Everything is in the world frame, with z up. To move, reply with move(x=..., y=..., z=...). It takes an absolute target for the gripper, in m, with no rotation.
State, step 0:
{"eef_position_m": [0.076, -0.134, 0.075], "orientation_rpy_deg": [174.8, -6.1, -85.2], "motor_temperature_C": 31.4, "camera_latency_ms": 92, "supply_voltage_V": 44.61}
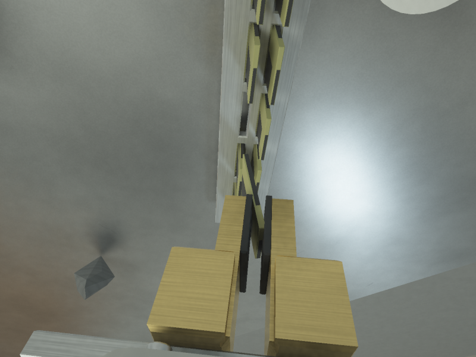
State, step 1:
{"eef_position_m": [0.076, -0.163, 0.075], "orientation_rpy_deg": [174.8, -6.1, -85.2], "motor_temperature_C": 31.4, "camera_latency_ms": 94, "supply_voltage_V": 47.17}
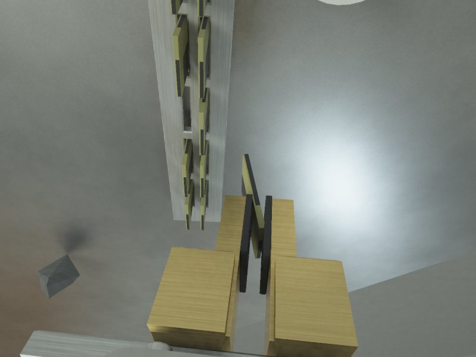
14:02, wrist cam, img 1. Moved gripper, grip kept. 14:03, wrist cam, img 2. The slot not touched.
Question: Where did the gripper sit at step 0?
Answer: [0.076, -0.134, 0.075]
